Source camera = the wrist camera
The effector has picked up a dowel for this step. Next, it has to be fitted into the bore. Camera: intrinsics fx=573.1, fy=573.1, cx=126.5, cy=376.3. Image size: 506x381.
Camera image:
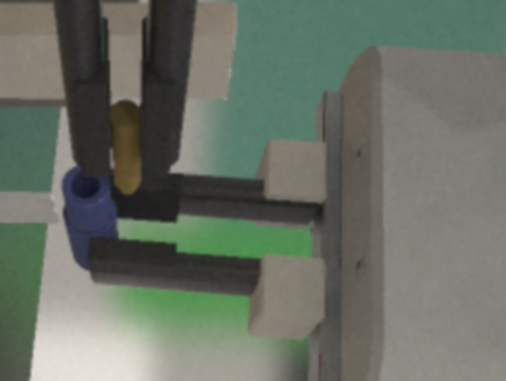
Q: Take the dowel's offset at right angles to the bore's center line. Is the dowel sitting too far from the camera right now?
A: No
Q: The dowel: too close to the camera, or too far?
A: Too close
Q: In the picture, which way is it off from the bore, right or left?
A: right
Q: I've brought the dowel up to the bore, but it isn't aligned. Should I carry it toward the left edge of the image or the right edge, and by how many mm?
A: The left edge, 11.5 mm
